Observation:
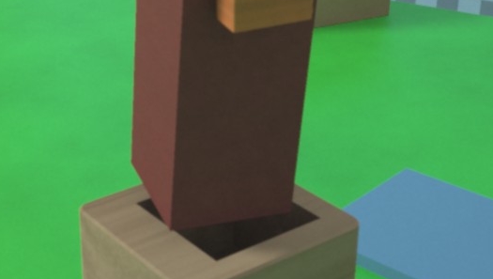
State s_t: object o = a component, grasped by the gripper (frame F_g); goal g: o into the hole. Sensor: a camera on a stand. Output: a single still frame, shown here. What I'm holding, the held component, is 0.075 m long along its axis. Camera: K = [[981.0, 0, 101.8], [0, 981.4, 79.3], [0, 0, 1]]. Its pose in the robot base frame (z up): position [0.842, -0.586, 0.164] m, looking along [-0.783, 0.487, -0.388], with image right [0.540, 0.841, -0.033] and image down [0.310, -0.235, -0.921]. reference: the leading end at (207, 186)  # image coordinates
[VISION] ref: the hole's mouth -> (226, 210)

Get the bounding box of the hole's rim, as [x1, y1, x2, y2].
[135, 167, 321, 261]

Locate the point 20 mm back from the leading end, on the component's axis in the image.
(212, 119)

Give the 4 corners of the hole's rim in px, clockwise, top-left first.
(135, 203), (234, 167), (321, 218), (216, 261)

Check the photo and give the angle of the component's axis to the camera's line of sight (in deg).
57°

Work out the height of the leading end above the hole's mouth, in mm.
4 mm

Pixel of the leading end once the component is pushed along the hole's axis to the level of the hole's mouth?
(207, 198)

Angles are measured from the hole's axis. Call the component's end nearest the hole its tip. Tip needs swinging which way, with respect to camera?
Toward the camera.

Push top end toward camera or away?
away

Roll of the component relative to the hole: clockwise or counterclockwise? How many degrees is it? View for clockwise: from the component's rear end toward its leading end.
Clockwise, 17°

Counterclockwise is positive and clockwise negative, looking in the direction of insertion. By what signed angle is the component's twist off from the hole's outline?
-17°

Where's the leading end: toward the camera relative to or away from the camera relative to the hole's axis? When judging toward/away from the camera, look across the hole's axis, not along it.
Away

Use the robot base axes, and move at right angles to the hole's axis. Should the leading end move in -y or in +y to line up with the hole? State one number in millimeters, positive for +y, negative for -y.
0

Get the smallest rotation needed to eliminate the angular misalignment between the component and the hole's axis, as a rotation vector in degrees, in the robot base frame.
[0, -5, 0]

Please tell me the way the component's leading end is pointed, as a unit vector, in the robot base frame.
[-0.09, 0.00, -1.00]

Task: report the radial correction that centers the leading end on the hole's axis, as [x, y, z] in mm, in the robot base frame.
[7.5, 0.1, 0.0]

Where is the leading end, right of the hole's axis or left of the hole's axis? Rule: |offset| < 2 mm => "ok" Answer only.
Left

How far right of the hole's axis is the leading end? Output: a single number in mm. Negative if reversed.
-5

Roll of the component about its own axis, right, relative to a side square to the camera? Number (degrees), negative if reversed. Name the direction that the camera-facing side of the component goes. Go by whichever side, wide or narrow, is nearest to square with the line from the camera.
24

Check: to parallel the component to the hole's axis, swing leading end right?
Yes
